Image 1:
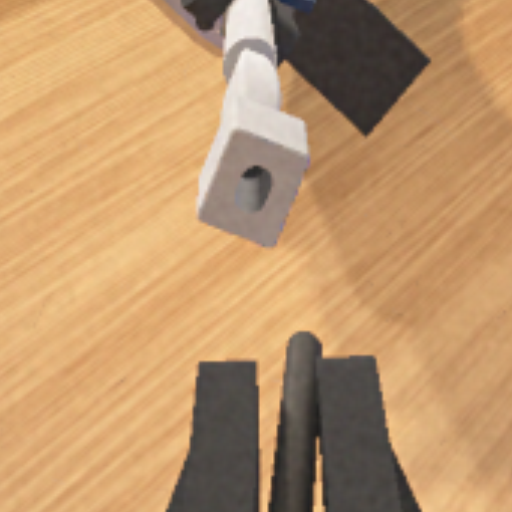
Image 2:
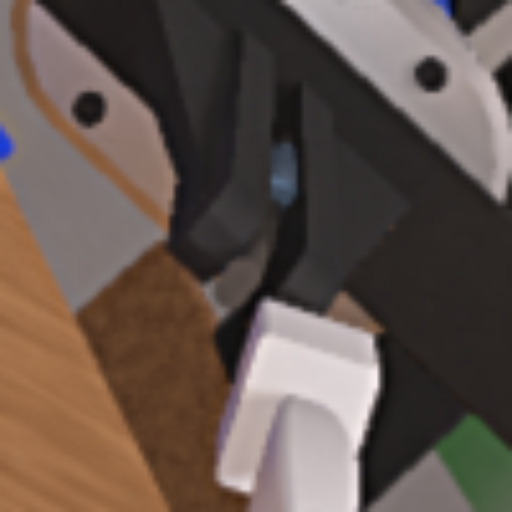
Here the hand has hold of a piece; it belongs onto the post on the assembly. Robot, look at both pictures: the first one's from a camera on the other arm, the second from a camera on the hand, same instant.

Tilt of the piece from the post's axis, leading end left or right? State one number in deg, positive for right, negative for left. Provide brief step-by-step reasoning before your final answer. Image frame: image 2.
Leading end at (296, 385)
20 mm back along its center line: (302, 492)
If it were straight, that would be at (277, 463)
The difference has a component of 25.0 px right
At about 14.4 px/mm, that's 25.0 / 14.4 = 1.7 mm
Its tail end leans asin(1.7 / 20) = 5° that way, so its leading end points left
Answer: -5

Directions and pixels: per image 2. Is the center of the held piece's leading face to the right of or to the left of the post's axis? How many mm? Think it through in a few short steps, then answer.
Leading end at (296, 385), post at (236, 283)
Gap along the axis ≈ 22.8 mm
Pushed straight on, it lands at (312, 318)
Its miss has a component of 75.8 px right
Scale that way ≈ 10.75 px/mm
Offset = 75.8 / 10.75 = 7.1 mm
Answer: right, 7.1 mm

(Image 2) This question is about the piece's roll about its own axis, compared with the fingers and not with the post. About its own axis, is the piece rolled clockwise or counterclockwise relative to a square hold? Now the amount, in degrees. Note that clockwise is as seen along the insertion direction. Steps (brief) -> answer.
Across its leading end, its midline runs from (239, 366) to (353, 404)
Square in the fingers, that would run from (236, 389) to (356, 381)
So it's rolled about 21° clockwise
Answer: clockwise, 21°

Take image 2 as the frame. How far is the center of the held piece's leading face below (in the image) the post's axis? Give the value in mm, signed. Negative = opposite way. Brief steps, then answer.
Leading end at (296, 385), post at (236, 283)
Gap along the axis ≈ 22.8 mm
Pushed straight on, it lands at (312, 318)
Its miss has a component of 33.7 px toward the bottom of the picture
Scale that way ≈ 11.43 px/mm
Offset = 33.7 / 11.43 = 2.9 mm
Answer: 2.9

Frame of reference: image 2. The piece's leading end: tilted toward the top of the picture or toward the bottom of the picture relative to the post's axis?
up

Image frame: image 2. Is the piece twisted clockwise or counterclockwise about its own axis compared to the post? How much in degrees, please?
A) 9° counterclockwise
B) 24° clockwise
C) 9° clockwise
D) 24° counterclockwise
D

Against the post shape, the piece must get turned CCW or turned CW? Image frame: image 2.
CW
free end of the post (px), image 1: (304, 358)
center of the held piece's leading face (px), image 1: (253, 189)
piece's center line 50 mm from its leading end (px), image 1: (248, 20)
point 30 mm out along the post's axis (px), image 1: (321, 178)
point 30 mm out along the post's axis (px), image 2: (198, 368)
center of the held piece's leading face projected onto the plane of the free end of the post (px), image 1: (225, 327)
